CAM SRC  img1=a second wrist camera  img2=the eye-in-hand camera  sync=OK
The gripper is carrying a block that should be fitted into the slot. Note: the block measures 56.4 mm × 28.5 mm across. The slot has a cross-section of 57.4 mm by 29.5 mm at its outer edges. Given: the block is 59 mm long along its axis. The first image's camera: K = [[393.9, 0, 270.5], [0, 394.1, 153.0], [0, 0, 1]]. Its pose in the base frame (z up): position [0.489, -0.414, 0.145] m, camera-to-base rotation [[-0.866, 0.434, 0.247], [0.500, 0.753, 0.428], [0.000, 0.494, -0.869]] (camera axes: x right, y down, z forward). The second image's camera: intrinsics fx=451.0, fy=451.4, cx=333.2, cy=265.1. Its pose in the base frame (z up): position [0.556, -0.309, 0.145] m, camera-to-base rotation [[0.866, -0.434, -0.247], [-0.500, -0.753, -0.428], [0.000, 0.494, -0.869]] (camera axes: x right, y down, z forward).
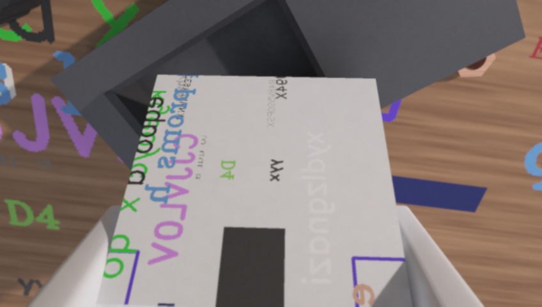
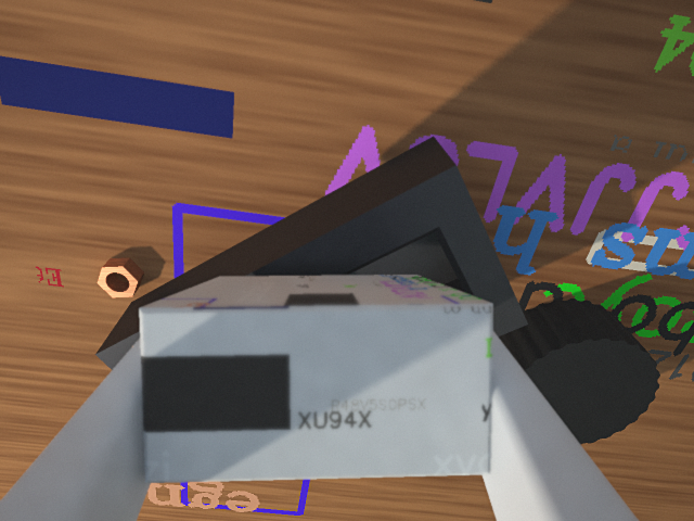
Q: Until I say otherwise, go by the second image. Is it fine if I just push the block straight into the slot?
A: Not yet. Tilt the block's tail end 3° to the left and 26° further from the camera, pivoting on its leading end. Turn it 30° anticlockwise, as seen from its tail end. Move the block 15.1 mm to the right and 3.4 mm further from the camera. Then slide it straight in.
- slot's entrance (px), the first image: (217, 91)
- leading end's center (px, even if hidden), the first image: (266, 110)
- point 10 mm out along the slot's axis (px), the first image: (212, 103)
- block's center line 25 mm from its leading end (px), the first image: (262, 185)
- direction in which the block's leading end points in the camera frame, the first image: [0.03, -0.83, 0.56]
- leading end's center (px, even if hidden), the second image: (319, 324)
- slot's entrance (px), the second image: (369, 314)
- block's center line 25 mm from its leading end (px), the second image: (319, 344)
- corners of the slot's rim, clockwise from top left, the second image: (265, 318), (435, 235), (474, 310), (314, 379)
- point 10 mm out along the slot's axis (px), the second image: (371, 334)
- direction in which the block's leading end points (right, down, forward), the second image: [-0.03, -0.06, 1.00]
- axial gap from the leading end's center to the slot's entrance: 8.6 mm
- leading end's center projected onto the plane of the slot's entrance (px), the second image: (319, 307)
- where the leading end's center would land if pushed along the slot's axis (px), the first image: (267, 99)
